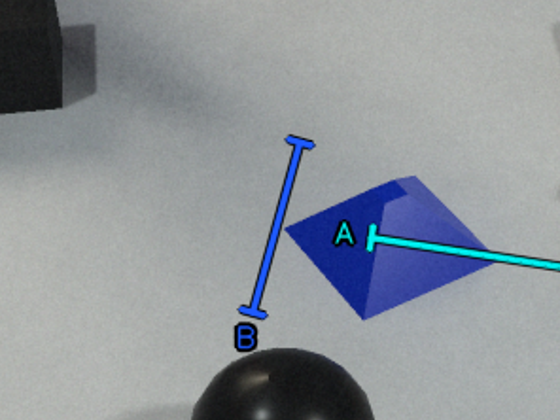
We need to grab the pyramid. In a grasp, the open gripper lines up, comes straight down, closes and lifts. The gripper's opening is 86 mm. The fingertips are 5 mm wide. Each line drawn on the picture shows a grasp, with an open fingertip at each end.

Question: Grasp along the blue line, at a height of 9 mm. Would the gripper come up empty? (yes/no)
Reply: yes
